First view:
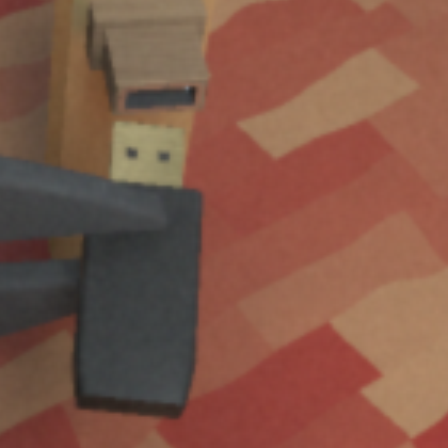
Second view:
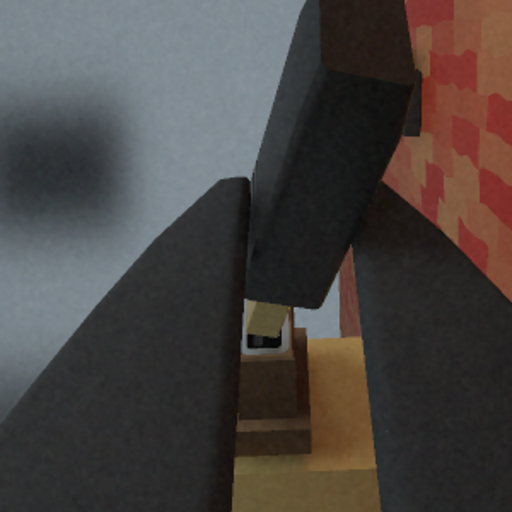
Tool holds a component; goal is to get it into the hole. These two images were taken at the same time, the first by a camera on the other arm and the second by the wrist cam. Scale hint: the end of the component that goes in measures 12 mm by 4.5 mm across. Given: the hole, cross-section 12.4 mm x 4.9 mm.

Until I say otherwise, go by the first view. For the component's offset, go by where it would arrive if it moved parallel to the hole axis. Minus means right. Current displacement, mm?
3.3 mm
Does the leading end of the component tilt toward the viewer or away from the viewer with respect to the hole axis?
Toward
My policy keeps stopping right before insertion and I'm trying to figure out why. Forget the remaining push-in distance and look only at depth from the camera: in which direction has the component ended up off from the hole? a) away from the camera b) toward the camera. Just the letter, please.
b
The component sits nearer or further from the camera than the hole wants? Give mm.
Nearer, 0.7 mm.
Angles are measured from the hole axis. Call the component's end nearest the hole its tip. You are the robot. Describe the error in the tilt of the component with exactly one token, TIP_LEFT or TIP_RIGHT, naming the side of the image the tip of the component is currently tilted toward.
TIP_RIGHT
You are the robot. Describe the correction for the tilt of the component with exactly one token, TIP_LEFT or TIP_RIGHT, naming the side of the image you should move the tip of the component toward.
TIP_LEFT
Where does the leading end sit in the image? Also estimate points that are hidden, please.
x=148, y=129
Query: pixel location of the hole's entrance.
x=160, y=98
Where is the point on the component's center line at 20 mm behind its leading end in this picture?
x=141, y=240
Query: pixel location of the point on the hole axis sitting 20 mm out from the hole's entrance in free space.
x=182, y=189
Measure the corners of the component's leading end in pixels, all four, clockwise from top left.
x=114, y=120, x=185, y=127, x=181, y=139, x=111, y=131
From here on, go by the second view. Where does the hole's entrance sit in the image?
x=264, y=316
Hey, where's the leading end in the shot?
x=263, y=299
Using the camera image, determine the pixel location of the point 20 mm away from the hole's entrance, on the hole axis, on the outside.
x=257, y=208
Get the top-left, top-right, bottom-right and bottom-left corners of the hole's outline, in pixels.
x=248, y=288, x=280, y=286, x=281, y=347, x=246, y=349
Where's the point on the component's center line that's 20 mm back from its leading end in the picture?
x=297, y=206
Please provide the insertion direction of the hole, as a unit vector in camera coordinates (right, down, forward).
[0.01, 0.83, 0.56]
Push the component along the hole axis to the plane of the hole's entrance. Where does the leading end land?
x=265, y=333
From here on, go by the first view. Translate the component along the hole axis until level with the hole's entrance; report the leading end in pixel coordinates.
x=141, y=99
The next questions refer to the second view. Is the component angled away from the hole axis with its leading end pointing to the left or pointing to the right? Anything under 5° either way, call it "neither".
Left
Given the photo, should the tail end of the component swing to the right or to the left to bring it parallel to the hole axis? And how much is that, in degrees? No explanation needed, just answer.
14° left
